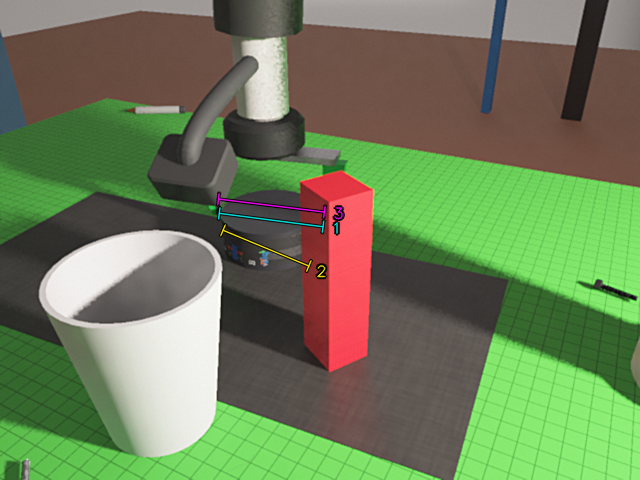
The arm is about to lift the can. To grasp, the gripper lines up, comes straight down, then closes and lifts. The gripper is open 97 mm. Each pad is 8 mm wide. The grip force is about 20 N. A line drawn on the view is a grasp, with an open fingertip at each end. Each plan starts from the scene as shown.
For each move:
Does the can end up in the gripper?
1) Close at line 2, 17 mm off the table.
No.
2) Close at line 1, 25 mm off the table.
Yes.
